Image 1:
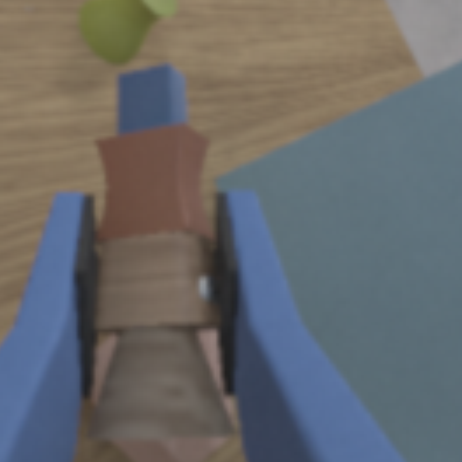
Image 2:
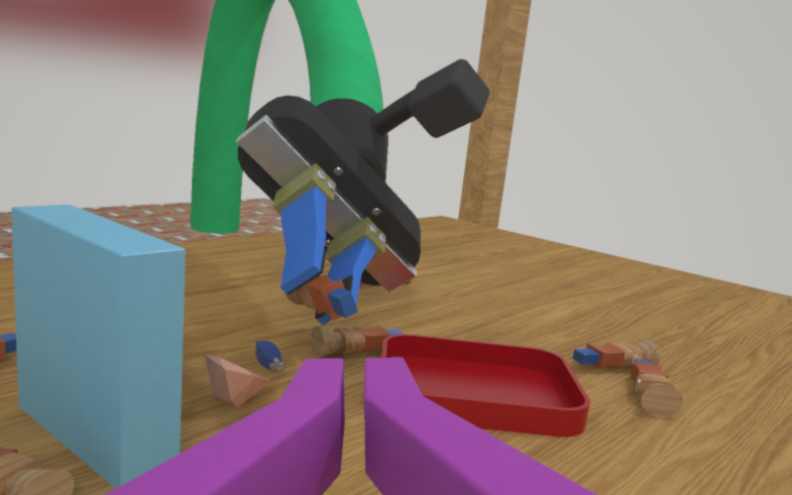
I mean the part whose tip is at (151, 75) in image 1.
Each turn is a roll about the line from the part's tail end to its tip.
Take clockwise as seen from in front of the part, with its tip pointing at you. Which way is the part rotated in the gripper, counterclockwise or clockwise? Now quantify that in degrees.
26° clockwise

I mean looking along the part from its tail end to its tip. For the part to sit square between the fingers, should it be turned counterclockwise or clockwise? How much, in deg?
26° clockwise

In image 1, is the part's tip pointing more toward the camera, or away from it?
Away

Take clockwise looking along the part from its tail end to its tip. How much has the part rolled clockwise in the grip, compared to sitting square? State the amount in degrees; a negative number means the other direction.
-26
